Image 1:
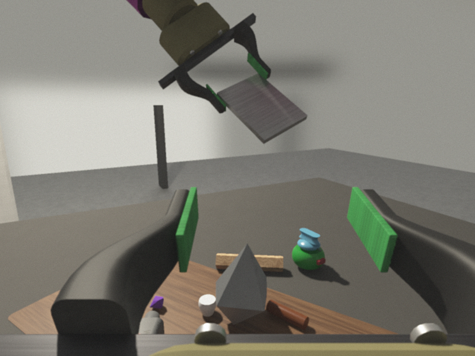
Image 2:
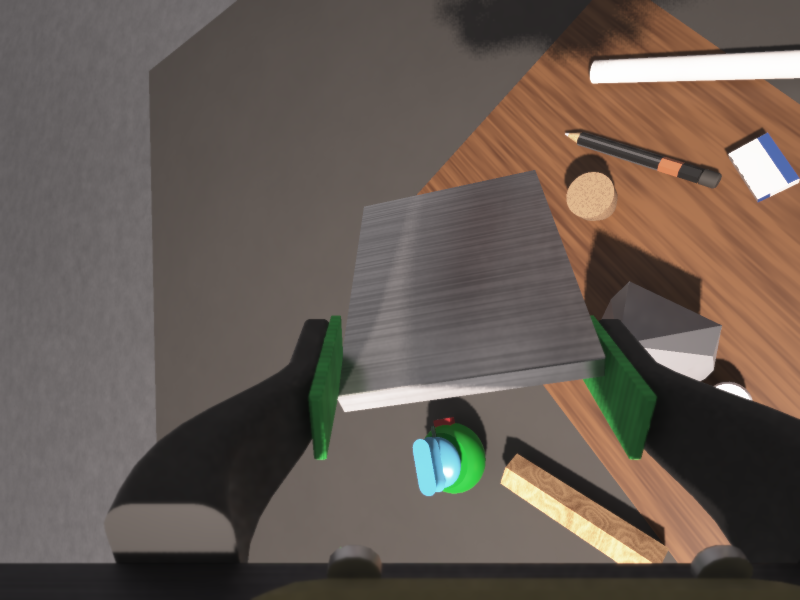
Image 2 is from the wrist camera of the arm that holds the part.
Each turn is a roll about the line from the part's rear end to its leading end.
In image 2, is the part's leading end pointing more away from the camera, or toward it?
Away
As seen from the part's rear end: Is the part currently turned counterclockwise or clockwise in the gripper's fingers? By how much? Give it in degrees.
15° counterclockwise
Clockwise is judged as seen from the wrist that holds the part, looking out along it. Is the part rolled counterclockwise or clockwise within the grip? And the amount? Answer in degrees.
15° counterclockwise
